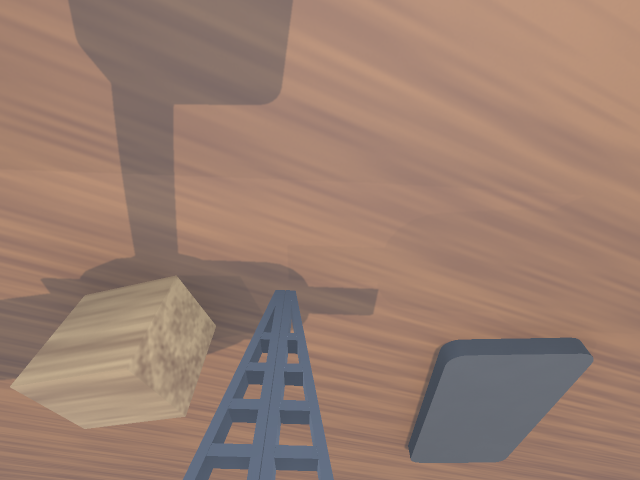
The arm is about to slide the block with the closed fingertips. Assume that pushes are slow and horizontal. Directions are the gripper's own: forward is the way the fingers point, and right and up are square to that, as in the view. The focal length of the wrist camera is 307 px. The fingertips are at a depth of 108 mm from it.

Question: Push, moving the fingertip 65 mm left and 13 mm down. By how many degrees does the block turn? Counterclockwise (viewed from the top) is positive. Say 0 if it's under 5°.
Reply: 45
